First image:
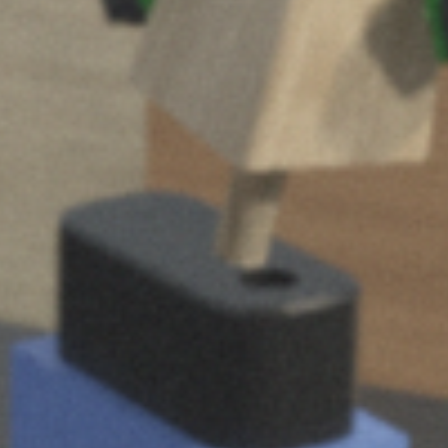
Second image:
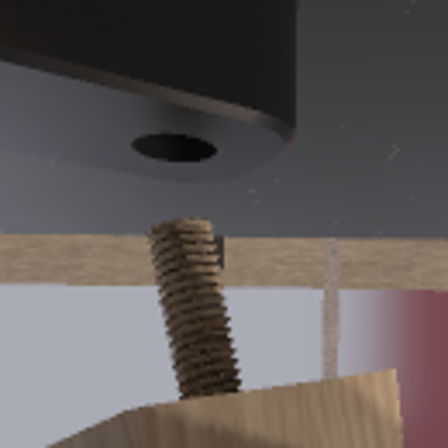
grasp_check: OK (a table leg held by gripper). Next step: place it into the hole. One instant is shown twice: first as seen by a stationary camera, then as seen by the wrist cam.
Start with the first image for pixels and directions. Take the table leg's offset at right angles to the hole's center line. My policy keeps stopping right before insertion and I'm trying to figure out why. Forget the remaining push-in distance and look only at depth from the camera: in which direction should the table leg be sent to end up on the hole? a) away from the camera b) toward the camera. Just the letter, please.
a
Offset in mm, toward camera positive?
8 mm
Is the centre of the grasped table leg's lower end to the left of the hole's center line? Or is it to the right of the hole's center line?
left
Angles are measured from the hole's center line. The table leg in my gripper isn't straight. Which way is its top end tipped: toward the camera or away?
Toward the camera.
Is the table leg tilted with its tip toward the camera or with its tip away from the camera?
It's tilted 4° with its tip away from the camera.
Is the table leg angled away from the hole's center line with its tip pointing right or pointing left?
left
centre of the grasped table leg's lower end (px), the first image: (238,255)
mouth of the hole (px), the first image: (267,279)
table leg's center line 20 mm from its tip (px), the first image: (270,131)
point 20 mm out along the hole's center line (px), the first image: (271,151)
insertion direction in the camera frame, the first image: [0.06, 0.92, 0.38]
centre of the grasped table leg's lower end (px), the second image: (178,228)
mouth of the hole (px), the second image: (174,148)
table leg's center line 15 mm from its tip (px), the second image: (202,350)
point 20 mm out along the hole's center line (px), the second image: (169,329)
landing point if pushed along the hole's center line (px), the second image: (180,174)
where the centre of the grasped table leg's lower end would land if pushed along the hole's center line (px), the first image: (236,297)
